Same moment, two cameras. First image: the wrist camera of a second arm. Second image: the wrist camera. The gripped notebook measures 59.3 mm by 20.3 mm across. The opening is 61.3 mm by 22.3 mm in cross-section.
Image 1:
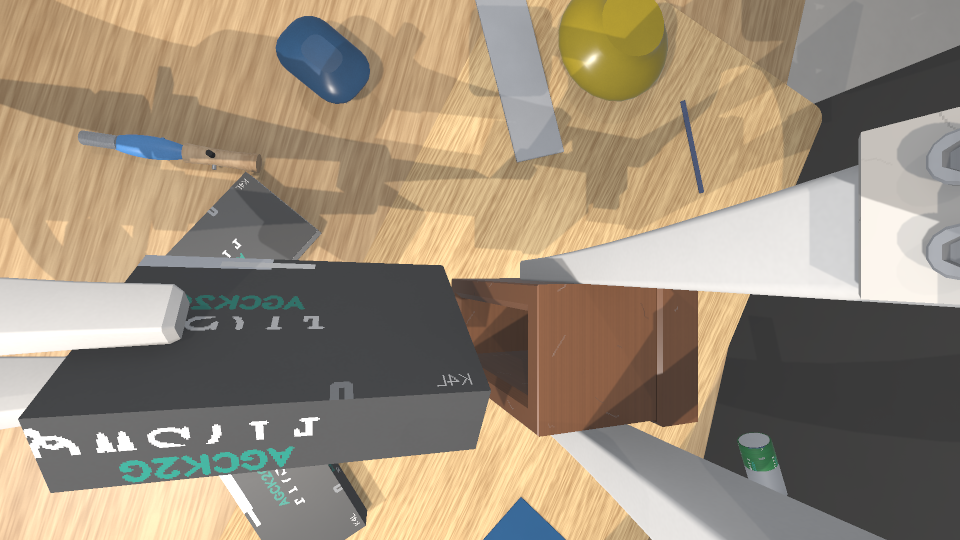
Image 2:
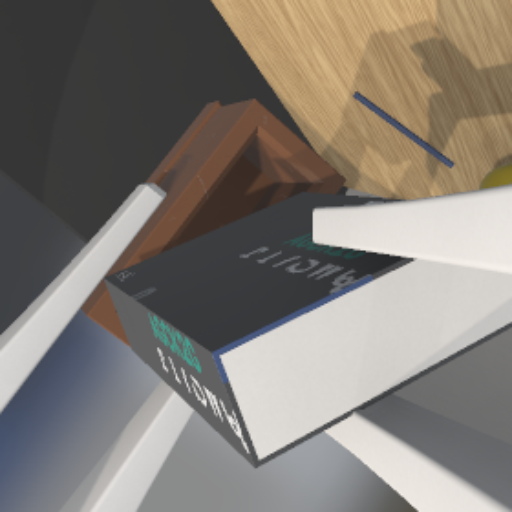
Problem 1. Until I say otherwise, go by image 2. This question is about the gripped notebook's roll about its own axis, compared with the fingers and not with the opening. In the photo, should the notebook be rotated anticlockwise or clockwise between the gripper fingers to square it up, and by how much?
It should be rotated 22° clockwise between the fingers.
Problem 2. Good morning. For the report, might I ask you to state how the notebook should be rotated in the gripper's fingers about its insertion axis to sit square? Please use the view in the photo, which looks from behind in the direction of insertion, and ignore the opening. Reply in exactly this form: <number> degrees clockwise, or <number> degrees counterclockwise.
22 degrees clockwise
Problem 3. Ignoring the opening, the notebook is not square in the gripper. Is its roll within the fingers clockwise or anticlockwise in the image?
Anticlockwise
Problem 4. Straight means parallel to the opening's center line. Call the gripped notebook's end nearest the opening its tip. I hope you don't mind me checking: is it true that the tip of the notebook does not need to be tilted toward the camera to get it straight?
Yes
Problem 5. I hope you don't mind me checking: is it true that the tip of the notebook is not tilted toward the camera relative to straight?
No
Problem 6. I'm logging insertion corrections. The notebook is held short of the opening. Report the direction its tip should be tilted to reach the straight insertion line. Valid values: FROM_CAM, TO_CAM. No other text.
FROM_CAM
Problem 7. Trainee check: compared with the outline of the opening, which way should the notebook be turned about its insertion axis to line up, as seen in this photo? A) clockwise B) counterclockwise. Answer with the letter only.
B
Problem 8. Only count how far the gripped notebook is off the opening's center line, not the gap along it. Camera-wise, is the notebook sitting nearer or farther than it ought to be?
nearer
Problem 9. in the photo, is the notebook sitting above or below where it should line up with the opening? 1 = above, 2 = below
2
